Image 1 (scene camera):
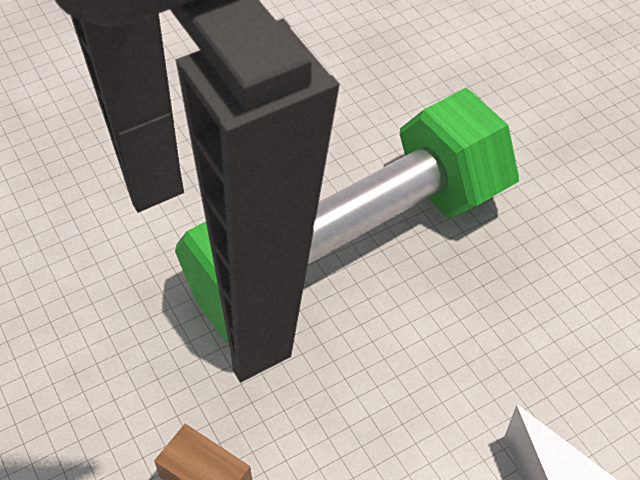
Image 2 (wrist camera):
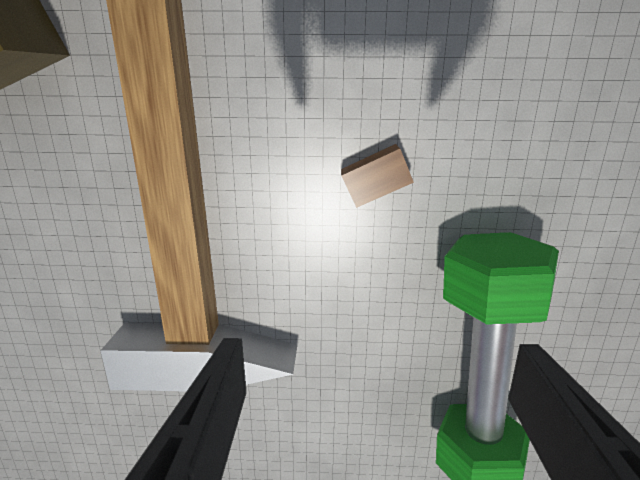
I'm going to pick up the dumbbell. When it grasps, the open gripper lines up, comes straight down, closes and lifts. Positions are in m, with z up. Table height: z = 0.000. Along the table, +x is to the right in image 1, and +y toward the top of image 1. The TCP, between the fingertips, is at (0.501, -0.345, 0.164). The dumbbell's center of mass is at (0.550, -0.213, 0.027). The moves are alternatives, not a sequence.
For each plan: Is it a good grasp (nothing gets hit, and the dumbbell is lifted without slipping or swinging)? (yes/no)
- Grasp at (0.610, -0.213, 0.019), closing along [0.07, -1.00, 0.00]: no
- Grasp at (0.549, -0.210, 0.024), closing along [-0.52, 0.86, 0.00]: yes
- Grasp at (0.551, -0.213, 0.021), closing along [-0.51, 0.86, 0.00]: yes
